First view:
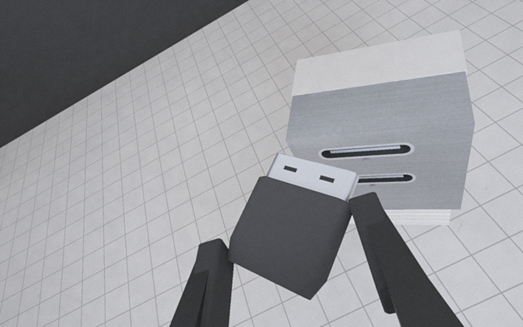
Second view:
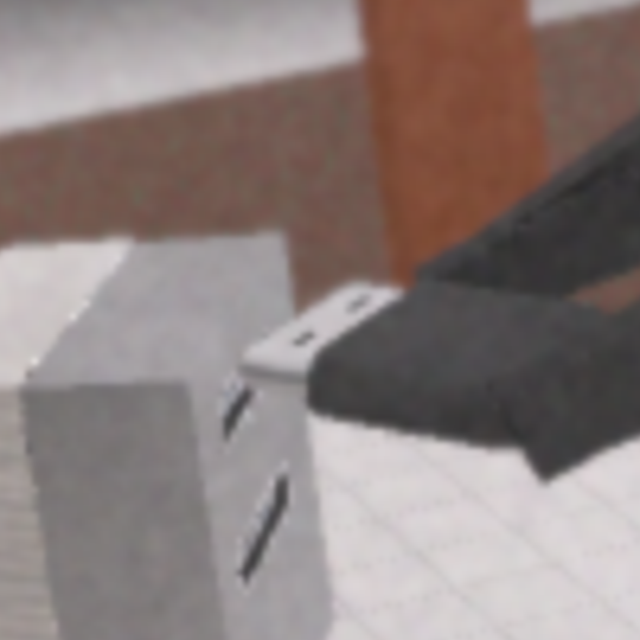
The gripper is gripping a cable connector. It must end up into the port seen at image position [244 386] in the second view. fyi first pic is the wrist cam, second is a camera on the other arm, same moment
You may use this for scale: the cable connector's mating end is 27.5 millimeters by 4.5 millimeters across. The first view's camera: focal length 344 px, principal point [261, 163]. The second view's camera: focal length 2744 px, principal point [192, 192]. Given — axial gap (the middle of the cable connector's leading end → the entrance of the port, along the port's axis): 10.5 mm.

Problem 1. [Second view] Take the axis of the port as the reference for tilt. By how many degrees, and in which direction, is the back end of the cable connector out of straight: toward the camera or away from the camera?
16°, toward the camera

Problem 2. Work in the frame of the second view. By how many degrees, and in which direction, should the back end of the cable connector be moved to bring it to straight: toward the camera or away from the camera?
16°, away from the camera

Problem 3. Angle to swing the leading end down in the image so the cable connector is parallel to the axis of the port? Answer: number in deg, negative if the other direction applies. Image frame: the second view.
12

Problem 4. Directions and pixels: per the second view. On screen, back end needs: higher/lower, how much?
Higher, 12°

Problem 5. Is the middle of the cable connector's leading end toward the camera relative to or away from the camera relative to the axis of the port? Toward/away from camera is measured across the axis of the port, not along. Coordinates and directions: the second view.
Toward

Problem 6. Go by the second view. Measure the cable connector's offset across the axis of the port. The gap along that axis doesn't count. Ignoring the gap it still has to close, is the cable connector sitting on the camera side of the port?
Yes

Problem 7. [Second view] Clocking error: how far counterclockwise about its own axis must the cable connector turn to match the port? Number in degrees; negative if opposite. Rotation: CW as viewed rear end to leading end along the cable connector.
0
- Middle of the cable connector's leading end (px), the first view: [315, 164]
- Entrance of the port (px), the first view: [363, 151]
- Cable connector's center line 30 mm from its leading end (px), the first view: [275, 258]
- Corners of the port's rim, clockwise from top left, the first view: [320, 150], [409, 143], [410, 153], [323, 158]
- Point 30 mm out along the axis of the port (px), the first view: [361, 240]
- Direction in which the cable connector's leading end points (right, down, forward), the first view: [0.42, -0.87, 0.27]
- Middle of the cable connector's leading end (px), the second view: [299, 334]
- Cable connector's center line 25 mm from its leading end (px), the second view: [499, 367]
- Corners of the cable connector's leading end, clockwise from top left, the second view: [237, 354], [356, 279], [357, 315], [238, 392]
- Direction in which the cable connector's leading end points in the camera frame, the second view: [-0.85, -0.12, 0.51]
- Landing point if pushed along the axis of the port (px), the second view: [210, 339]
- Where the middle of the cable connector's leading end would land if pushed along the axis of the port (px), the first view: [318, 136]

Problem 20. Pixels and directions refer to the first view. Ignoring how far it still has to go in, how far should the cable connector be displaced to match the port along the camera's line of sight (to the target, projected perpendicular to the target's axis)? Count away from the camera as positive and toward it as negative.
+7.3 mm

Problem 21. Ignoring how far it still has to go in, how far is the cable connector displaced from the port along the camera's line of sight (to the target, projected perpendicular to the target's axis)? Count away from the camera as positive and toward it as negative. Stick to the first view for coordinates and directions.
-7.3 mm
